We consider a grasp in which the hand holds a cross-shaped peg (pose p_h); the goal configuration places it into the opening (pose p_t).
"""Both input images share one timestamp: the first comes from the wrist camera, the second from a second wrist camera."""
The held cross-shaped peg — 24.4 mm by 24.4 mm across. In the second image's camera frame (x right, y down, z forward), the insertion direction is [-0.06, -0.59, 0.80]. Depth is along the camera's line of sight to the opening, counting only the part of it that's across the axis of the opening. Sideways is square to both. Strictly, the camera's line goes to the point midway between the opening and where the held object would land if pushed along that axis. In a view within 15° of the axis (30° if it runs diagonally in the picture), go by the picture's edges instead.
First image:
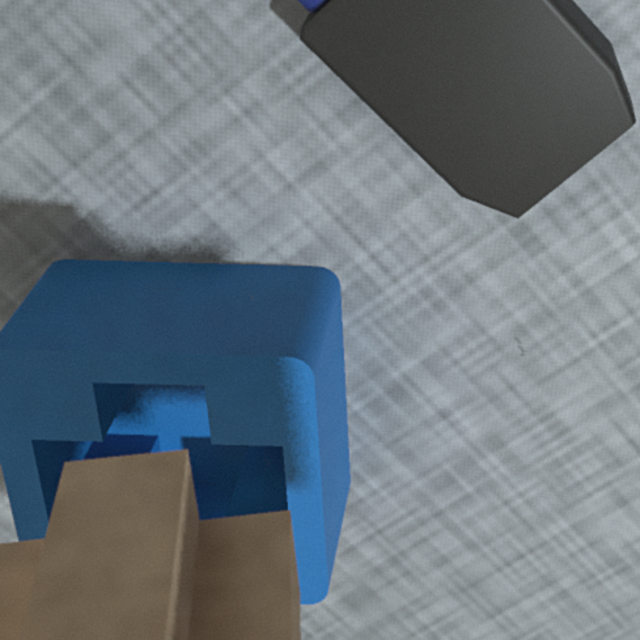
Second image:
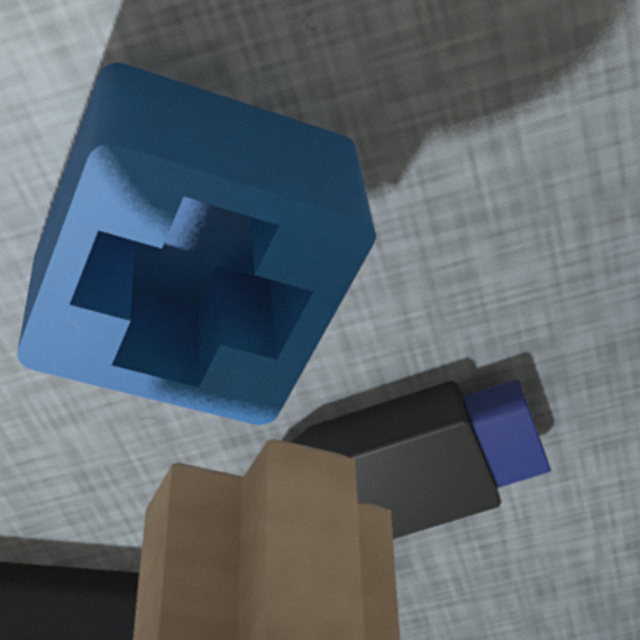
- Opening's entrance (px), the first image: (163, 485)
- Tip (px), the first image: (150, 560)
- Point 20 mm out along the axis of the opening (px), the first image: (103, 627)
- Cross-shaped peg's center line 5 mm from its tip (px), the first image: (144, 603)
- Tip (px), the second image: (268, 501)
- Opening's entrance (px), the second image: (191, 298)
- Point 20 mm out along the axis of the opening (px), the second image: (193, 419)
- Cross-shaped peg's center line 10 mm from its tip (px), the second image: (267, 587)
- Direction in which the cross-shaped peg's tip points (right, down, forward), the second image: [0.01, -0.72, 0.69]
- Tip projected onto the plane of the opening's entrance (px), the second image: (257, 359)
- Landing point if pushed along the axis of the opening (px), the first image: (214, 404)
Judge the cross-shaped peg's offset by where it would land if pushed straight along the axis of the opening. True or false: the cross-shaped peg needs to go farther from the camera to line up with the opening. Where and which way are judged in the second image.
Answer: False
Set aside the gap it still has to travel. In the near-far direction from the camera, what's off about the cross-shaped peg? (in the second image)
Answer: It's too far from the camera.
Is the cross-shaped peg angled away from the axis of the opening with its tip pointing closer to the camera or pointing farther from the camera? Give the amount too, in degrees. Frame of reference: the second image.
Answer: Closer, 10°
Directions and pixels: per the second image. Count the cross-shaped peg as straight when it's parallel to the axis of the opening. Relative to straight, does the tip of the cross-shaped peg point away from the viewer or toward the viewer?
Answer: toward
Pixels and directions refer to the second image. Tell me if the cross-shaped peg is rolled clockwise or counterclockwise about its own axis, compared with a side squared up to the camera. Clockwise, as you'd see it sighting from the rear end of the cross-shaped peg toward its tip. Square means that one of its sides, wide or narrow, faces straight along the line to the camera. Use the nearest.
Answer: Clockwise
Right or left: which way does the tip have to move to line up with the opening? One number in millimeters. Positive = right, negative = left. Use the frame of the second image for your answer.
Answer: -7.5
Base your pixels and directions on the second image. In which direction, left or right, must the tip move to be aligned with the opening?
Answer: Left
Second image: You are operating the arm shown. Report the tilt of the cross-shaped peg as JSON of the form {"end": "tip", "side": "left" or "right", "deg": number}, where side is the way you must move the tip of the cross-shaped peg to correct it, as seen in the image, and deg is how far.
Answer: {"end": "tip", "side": "left", "deg": 4}
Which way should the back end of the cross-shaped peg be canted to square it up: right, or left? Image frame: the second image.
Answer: It should be canted right.
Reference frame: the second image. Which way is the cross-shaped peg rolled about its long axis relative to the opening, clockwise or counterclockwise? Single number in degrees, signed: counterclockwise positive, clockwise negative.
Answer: 1
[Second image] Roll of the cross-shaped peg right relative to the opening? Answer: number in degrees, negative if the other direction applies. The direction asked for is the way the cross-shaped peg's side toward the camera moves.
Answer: -1
